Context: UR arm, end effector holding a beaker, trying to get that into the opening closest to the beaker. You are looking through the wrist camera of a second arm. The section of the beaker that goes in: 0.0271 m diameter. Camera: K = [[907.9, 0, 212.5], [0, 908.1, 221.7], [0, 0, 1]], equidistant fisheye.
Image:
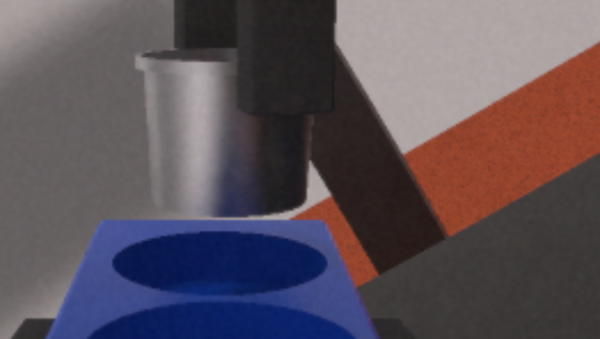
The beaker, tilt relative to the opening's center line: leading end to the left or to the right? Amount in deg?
0°
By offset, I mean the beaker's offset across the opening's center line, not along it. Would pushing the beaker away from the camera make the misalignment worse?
Yes
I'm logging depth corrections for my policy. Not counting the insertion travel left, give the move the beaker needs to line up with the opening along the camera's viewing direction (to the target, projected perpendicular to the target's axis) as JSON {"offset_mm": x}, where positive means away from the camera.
{"offset_mm": -3}
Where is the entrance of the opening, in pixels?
(219, 259)
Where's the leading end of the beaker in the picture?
(229, 198)
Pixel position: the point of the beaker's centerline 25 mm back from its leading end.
(229, 55)
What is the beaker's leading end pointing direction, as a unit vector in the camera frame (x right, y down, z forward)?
[0.00, 0.97, 0.26]
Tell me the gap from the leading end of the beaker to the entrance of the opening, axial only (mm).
11 mm
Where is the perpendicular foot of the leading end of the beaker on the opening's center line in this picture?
(219, 201)
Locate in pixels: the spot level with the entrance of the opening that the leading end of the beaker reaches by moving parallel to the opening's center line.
(229, 255)
